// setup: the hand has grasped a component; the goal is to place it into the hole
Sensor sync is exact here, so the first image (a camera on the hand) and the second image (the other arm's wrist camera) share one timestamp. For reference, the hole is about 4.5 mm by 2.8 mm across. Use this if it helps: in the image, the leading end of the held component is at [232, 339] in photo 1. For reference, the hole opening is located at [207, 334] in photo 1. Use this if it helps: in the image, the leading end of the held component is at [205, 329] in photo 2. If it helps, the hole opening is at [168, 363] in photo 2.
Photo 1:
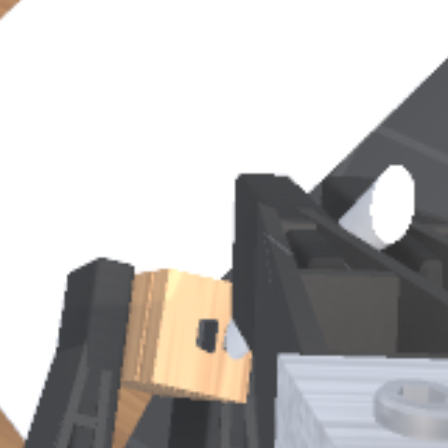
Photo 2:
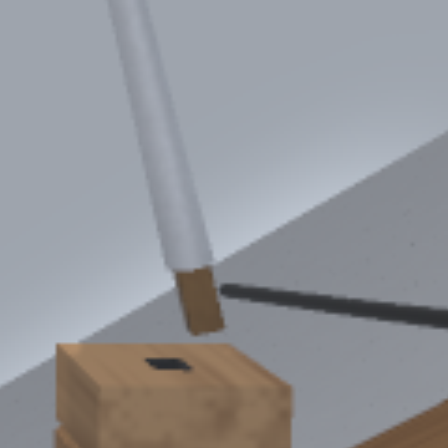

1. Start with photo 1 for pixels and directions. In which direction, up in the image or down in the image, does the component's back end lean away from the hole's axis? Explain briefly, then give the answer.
Leading end at [232, 339]
50 mm back along its center line: [315, 269]
If it were straight, that would be at [418, 336]
The difference has a component of 69.5 px up in the image
At about 9.84 px/mm, that's 69.5 / 9.84 = 7.1 mm
Its back end leans asin(7.1 / 50) = 8° that way, so its leading end points down in the image
=> Up

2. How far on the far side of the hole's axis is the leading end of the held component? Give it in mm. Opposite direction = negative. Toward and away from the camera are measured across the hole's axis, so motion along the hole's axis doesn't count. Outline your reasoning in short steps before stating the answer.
Photo 1: leading end at [232, 339], hole at [207, 334]
Photo 2: leading end at [205, 329], hole at [168, 363]
Let g be the gap along the axis, d the offset away from photo 1's camera, and s the offset downward in photo 1
s ≈ 0.7 mm
In photo 1 it looks 3.5 mm out along the axis: 0.37 g + 0.93 d = 3.5
In photo 2 it looks 2.8 mm out along the axis: 0.98 g + 0.1 d - 0.18 s = 2.8
Solving: g = 2.7 mm, d = 2.7 mm
=> 2.7

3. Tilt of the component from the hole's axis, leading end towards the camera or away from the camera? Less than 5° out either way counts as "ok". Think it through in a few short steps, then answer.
Leading end at [232, 339]
50 mm back along its center line: [315, 269]
If it were straight, that would be at [418, 336]
The difference has a component of 87.9 px towards the camera
At about 8.52 px/mm, that's 87.9 / 8.52 = 10.3 mm
Its back end leans asin(10.3 / 50) = 12° that way, so its leading end points away from the camera
=> Away

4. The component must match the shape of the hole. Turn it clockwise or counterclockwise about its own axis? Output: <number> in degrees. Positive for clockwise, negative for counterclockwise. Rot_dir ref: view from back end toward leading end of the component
-7
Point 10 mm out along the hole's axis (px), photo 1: [235, 334]
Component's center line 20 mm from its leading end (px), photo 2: [145, 78]
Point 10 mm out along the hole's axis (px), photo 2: [171, 236]
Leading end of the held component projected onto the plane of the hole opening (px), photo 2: [204, 364]
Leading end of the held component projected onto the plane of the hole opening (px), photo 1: [225, 339]
